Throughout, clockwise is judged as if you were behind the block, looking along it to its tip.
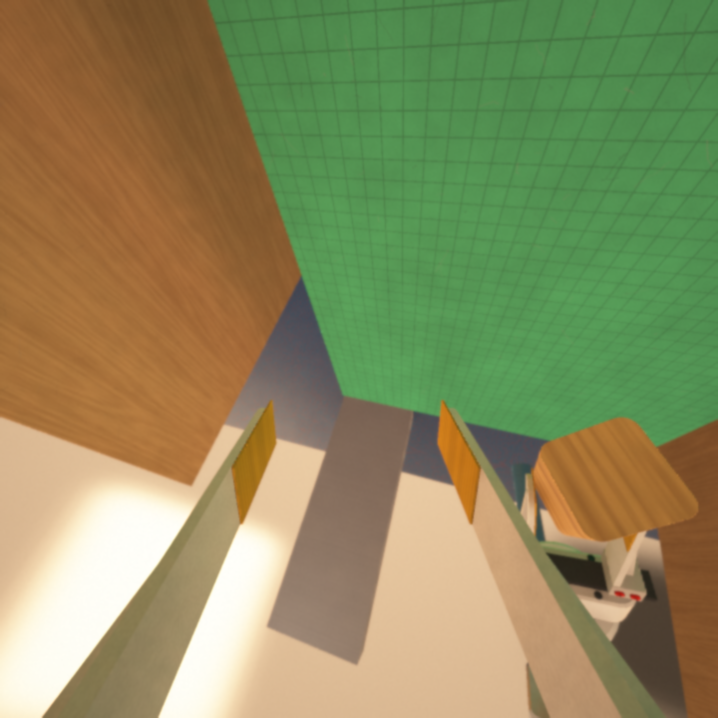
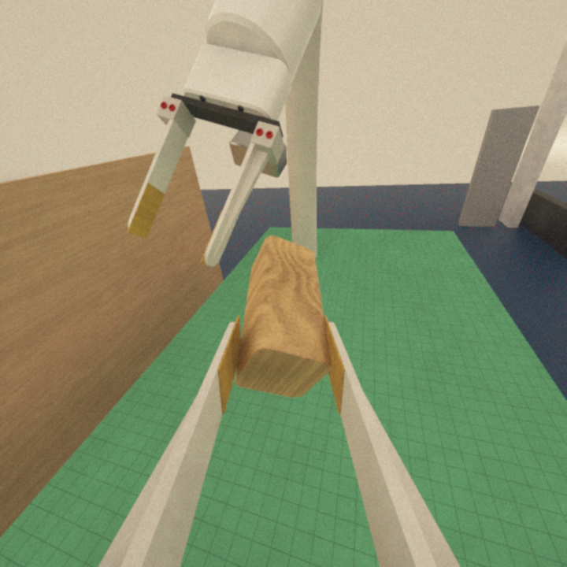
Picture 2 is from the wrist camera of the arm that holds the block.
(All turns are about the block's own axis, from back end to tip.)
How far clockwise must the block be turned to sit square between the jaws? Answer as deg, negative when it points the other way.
-24
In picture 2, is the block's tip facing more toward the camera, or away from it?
Away
